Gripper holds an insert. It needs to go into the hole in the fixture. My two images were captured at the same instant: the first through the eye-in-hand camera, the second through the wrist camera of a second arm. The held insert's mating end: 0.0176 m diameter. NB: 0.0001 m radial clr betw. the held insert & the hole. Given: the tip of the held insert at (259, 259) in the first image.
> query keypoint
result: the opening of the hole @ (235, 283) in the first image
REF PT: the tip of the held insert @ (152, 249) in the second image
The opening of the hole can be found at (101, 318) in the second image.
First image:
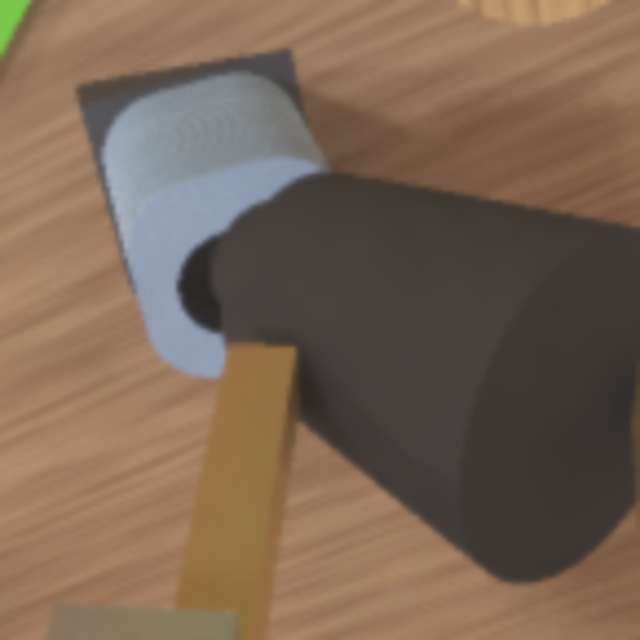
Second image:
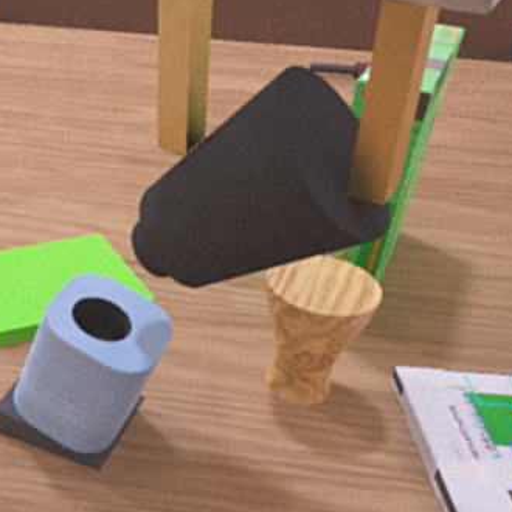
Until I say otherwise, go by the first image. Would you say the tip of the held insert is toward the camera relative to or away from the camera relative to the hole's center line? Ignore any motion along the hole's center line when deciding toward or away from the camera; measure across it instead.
toward
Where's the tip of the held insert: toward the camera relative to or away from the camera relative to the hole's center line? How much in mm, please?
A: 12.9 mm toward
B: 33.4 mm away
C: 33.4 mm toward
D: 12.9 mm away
A
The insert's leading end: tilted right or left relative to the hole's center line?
left
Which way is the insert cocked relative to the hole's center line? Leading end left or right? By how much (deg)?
left, 29°
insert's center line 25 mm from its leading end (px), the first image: (389, 319)
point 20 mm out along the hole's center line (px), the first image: (260, 348)
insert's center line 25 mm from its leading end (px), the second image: (224, 211)
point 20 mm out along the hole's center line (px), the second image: (125, 265)
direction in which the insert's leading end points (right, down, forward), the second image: [-0.64, 0.33, 0.69]
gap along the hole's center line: 19.6 mm
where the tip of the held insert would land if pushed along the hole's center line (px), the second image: (128, 300)
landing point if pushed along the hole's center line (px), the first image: (234, 200)
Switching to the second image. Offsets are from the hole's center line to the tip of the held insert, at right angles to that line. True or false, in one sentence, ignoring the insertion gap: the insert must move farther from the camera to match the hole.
False, it must not move farther from the camera.
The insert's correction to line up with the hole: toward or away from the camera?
Toward
